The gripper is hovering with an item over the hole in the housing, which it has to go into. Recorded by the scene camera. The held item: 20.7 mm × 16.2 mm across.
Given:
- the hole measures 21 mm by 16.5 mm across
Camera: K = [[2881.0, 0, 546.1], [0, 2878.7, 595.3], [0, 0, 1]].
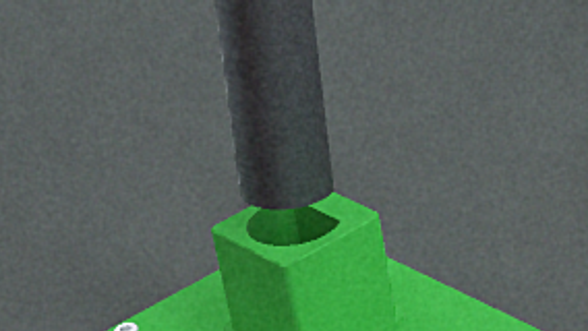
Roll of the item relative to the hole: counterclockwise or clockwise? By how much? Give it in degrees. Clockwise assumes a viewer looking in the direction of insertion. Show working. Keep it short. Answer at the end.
Across its tip, its midline runs from (257, 201) to (317, 176)
Matched to the hole, that would run from (258, 201) to (317, 176)
So it's rolled about 1° clockwise
Answer: Clockwise, 1 degree
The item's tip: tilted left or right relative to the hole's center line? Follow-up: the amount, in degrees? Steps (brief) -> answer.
Tip at (288, 188)
30 mm back along its center line: (271, 57)
If it were straight, that would be at (263, 62)
The difference has a component of 9.4 px right
At about 4.82 px/mm, that's 9.4 / 4.82 = 2.0 mm
Its rear end leans asin(2.0 / 30) = 4° that way, so its tip points left
Answer: Left, 4 degrees
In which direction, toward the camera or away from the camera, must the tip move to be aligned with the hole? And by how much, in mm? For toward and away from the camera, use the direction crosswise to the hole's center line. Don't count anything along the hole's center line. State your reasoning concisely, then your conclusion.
Tip at (288, 188), hole at (294, 220)
Gap along the axis ≈ 7.9 mm
Pushed straight in, it lands at (294, 220)
Its miss has a component of 0.1 px toward the camera
Scale that way ≈ 2.27 px/mm
Offset = 0.1 / 2.27 = 0.0 mm
Answer: 0.0 mm
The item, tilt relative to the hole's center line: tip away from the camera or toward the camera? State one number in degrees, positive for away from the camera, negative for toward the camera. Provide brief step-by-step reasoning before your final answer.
If it were straight, the item would be seen about 62° from end-on
It's seen about 65° from end-on
Its rear end leans 65 - 62 = 3° away from the camera, so its tip points toward the camera
Answer: -3
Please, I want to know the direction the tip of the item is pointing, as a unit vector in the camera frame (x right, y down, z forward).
[0.07, 0.84, 0.55]
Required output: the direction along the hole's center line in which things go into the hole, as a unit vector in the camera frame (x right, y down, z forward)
[0.12, 0.79, 0.60]
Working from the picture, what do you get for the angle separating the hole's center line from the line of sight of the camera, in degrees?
61 degrees
